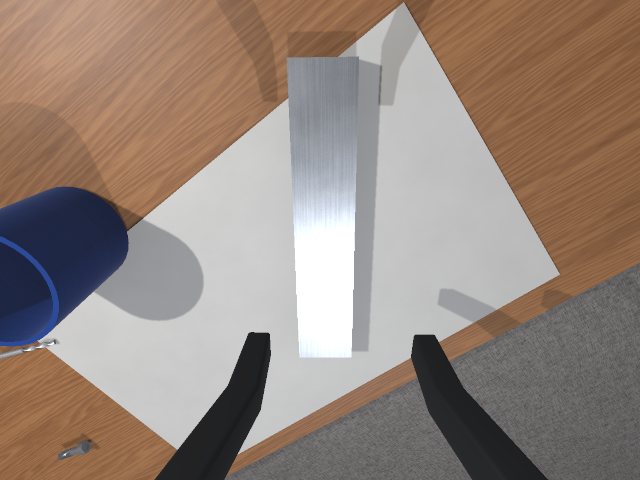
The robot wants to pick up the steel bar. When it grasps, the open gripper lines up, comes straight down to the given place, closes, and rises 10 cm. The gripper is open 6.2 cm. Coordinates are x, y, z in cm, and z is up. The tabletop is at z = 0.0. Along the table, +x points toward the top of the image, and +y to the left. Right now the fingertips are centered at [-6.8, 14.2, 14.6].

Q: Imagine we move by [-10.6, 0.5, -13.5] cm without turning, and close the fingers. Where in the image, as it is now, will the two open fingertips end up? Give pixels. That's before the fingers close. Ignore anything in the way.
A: [290, 343] and [360, 343]

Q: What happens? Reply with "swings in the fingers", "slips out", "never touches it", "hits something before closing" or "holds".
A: swings in the fingers
